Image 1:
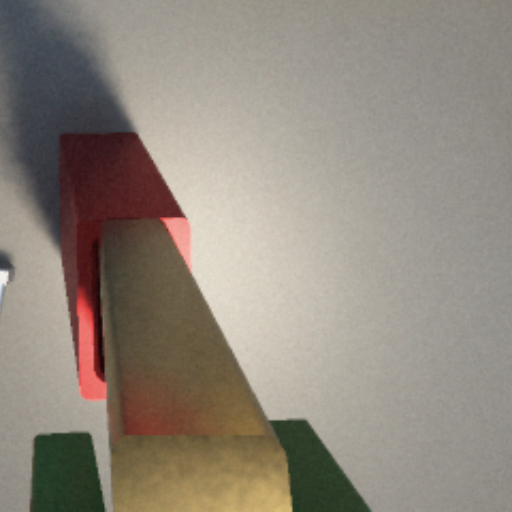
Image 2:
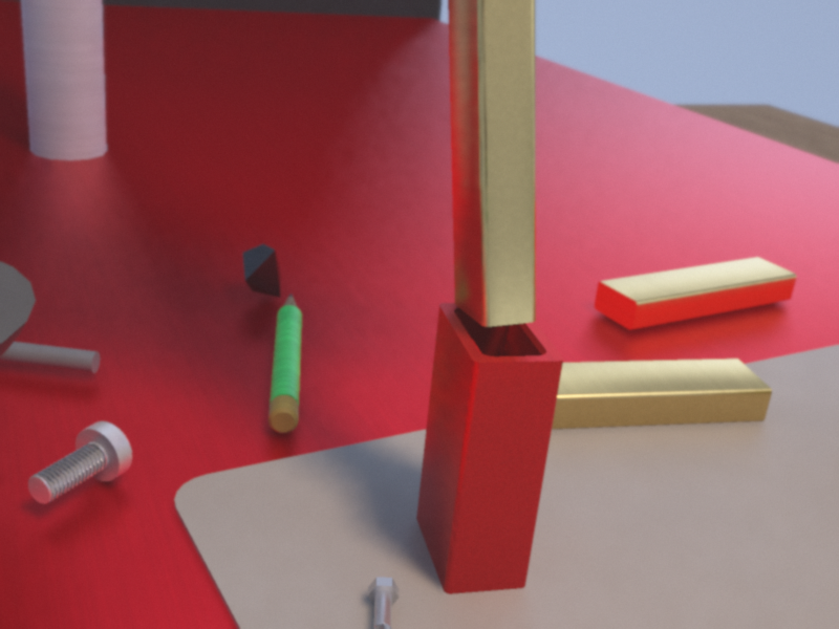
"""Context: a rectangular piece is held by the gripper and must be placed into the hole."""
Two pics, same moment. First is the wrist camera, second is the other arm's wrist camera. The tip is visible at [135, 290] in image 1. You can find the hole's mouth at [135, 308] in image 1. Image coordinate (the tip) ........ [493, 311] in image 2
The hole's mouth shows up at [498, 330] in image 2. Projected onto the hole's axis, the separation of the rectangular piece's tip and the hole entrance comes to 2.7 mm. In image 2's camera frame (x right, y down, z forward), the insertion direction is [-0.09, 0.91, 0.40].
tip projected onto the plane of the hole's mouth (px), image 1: [133, 283]
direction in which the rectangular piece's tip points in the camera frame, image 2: [0.03, 0.97, 0.25]
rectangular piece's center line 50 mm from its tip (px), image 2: [490, 89]

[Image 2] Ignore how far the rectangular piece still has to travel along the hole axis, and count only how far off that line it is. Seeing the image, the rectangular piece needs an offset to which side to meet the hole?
The right

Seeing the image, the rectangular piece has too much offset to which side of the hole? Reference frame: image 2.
The left

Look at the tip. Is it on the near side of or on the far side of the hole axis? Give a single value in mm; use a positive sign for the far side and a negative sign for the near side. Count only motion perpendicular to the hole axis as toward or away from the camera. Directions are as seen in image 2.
4.0

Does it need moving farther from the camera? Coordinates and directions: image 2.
No.
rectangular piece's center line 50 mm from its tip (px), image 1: [159, 393]
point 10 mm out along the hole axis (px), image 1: [144, 335]
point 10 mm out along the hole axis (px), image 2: [504, 289]
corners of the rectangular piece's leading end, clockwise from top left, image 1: [96, 219], [166, 218], [176, 363], [104, 363]
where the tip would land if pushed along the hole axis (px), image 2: [492, 322]

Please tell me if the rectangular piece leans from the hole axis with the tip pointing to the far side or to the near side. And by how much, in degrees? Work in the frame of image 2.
near side, 8°
